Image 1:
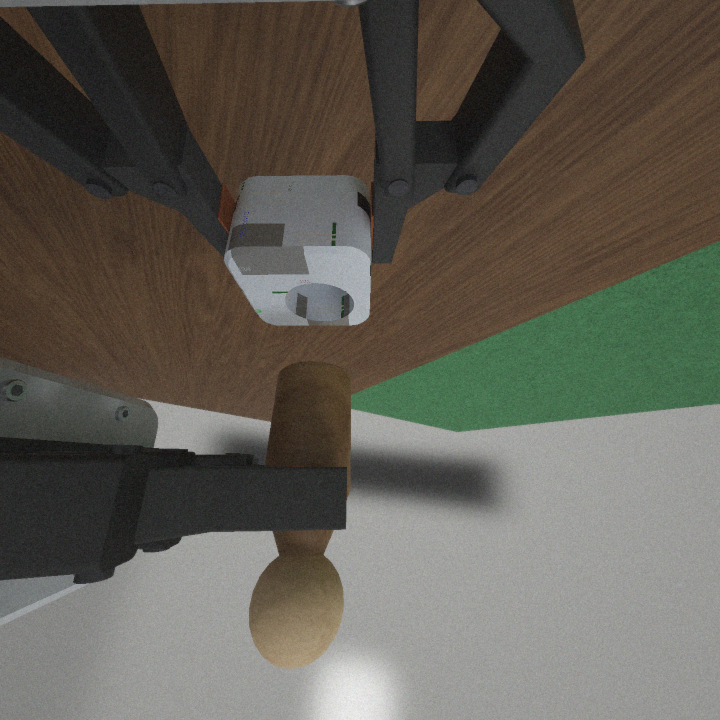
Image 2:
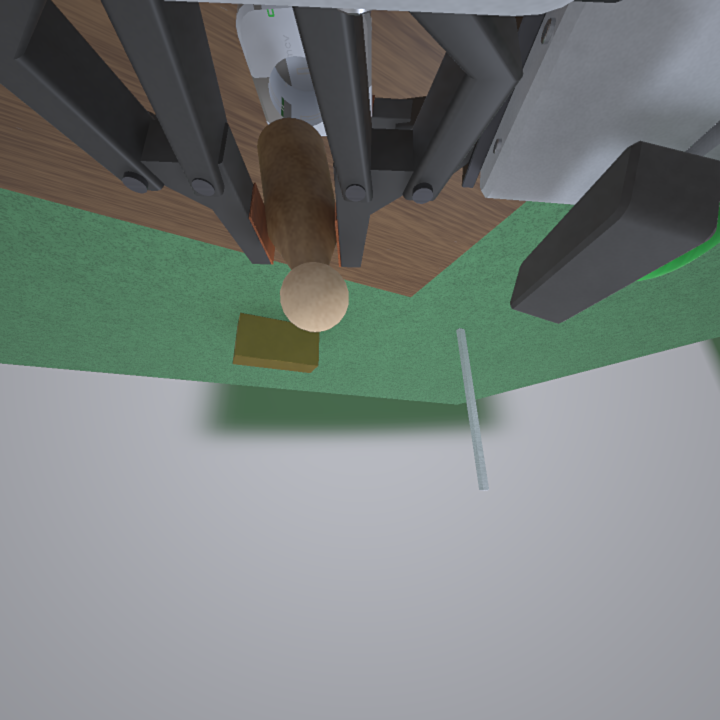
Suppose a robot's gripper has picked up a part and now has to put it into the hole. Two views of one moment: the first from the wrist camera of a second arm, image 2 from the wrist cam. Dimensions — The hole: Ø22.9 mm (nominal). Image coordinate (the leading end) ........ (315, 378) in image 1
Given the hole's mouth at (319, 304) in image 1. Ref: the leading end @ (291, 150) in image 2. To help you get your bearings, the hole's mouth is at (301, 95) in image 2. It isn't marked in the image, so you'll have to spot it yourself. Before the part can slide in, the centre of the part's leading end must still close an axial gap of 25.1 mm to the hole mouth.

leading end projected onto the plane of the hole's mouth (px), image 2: (293, 94)
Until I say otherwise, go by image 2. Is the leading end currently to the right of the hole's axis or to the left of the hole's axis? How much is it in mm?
left, 2.9 mm
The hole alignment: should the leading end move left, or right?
right
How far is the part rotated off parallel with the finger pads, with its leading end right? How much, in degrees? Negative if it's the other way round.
-12
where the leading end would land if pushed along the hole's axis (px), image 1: (319, 308)
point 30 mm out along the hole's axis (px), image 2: (300, 163)
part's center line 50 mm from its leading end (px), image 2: (312, 283)
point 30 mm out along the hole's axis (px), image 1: (314, 391)
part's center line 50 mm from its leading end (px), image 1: (299, 576)
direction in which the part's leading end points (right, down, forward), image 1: [-0.01, -0.86, 0.51]
